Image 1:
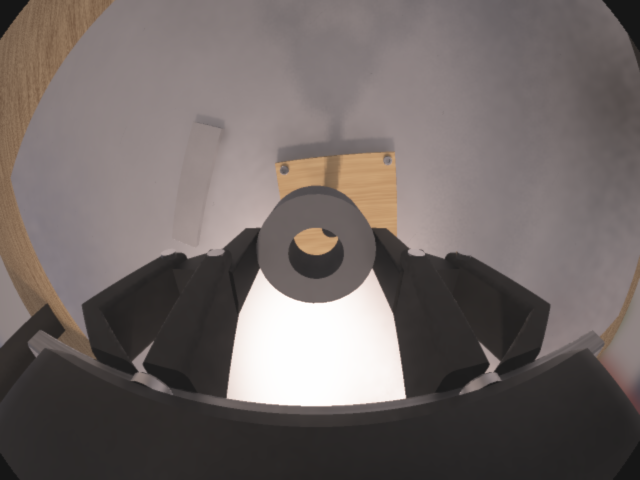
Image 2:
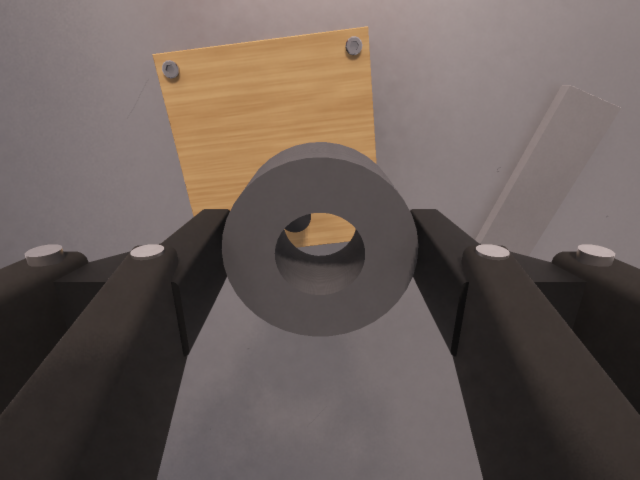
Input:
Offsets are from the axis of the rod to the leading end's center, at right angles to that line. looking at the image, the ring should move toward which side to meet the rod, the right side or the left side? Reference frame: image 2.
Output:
the left side

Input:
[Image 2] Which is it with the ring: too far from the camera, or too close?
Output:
Too close to the camera, 0.9 mm.

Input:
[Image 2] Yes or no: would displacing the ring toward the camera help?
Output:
No
